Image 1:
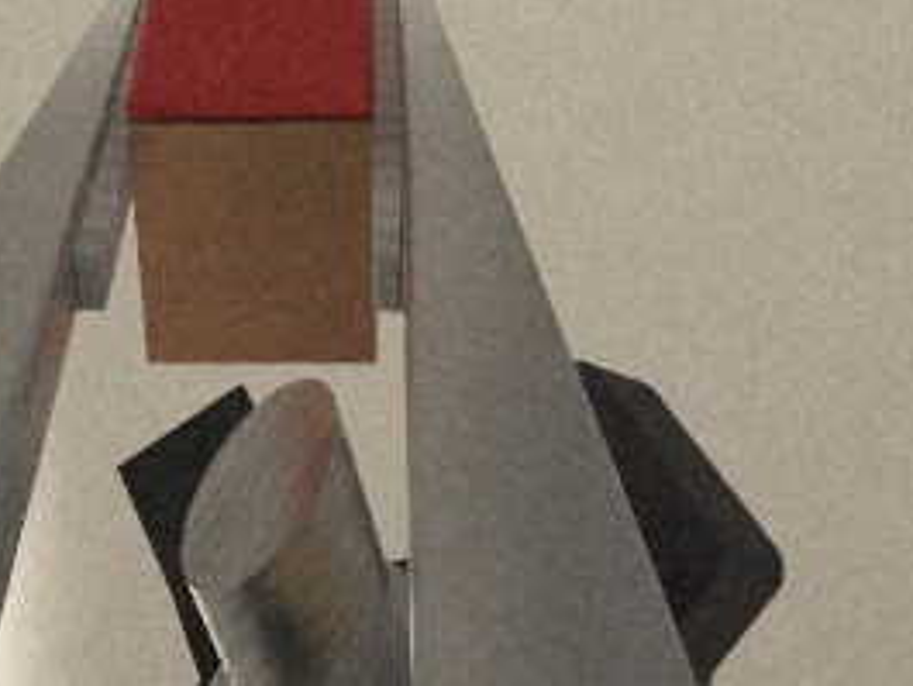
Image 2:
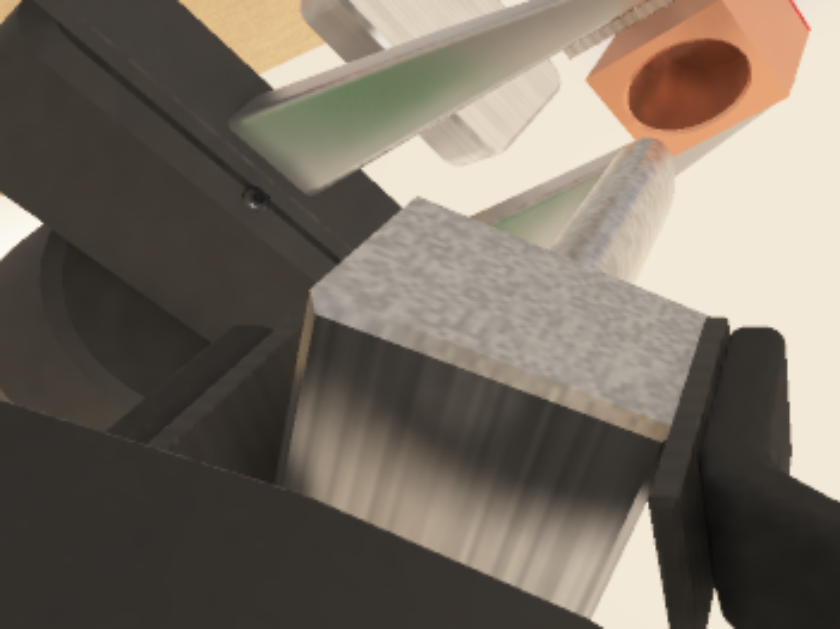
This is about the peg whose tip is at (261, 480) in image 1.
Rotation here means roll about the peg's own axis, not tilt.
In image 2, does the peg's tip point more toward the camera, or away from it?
Away
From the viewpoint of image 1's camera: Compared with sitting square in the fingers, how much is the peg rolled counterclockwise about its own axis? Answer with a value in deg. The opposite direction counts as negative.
26
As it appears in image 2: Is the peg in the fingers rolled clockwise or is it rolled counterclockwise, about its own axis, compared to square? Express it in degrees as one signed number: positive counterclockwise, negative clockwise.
-26
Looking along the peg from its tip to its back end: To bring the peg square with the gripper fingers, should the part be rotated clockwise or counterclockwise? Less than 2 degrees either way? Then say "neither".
Clockwise
